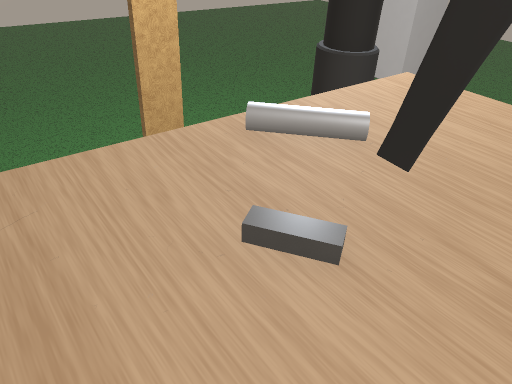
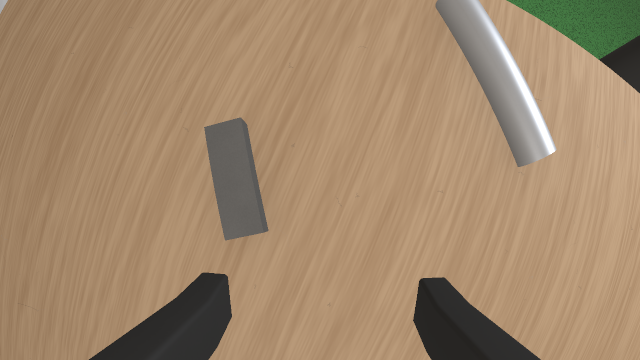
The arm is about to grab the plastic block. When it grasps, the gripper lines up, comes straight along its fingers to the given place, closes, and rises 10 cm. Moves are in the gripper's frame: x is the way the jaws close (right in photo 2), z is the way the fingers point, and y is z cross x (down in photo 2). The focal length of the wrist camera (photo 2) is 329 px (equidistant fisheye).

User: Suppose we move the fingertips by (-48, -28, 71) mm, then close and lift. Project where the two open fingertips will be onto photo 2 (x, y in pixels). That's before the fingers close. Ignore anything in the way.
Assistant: (179, 179) and (292, 182)

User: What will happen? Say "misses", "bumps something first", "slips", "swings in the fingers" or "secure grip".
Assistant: secure grip

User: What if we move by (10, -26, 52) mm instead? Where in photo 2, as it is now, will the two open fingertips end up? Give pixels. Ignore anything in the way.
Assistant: (278, 191) and (414, 194)

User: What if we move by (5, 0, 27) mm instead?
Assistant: (259, 266) and (412, 268)

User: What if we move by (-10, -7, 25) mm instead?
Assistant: (222, 250) and (379, 255)
